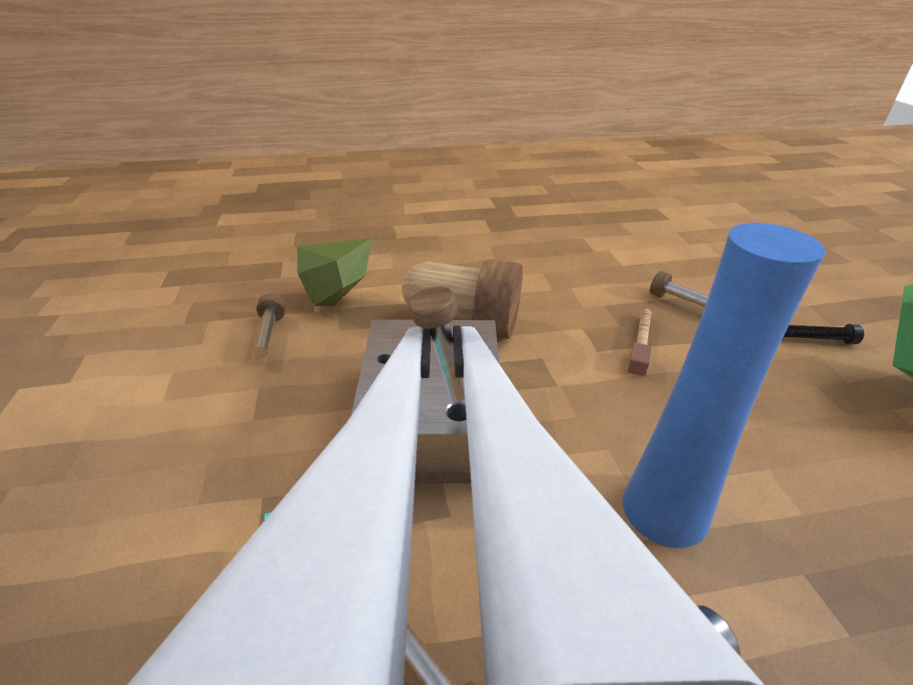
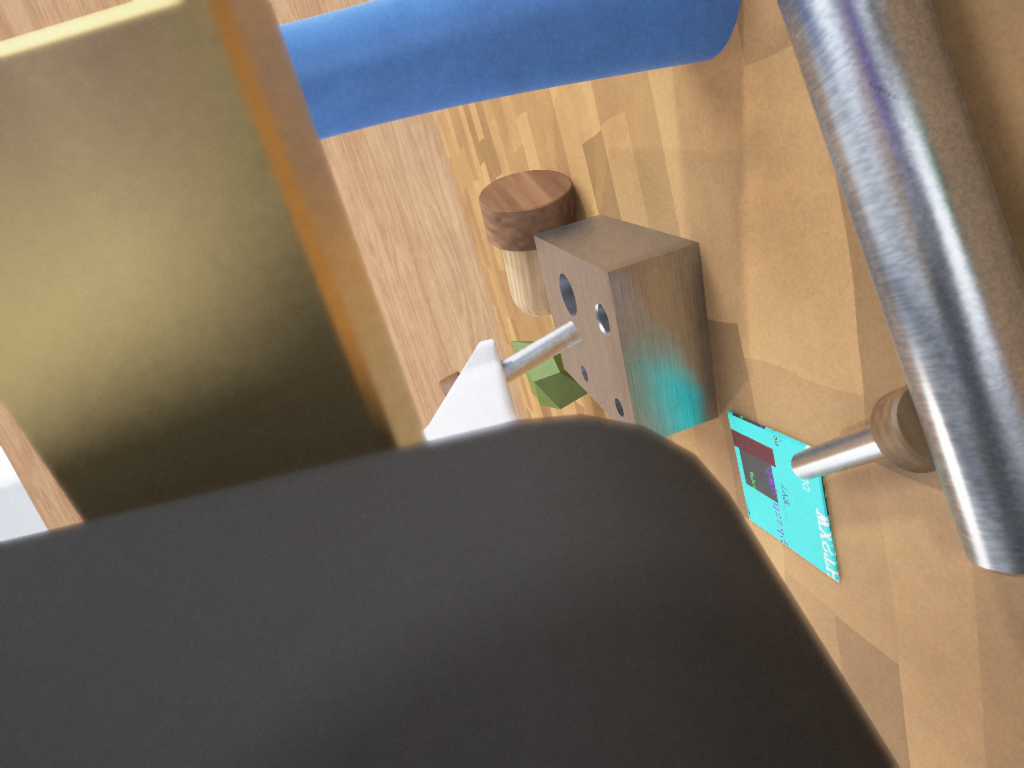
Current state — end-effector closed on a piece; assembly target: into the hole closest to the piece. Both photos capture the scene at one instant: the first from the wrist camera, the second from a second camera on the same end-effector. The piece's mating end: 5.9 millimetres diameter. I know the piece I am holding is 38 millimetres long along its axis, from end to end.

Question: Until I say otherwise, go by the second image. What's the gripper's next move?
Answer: Tilt the piece's back end 12° up in the image and 4° toward the camera, pivoting on its leading end. Shift the piece 1.1 mm away from the camera. Then push it straight in.
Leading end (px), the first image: (458, 395)
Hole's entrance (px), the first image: (458, 411)
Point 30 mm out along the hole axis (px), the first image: (460, 338)
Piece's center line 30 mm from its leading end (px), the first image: (437, 320)
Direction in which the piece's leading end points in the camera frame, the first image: [0.21, 0.77, 0.60]
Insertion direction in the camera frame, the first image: [-0.01, 0.80, 0.61]
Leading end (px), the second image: (575, 330)
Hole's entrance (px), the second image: (602, 319)
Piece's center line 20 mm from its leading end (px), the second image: (509, 369)
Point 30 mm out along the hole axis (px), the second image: (495, 354)
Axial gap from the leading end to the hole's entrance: 8.2 mm
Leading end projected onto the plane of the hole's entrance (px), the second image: (604, 320)
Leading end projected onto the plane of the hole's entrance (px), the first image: (458, 413)
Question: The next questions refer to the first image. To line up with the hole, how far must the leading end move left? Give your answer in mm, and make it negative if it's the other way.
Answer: -0.1
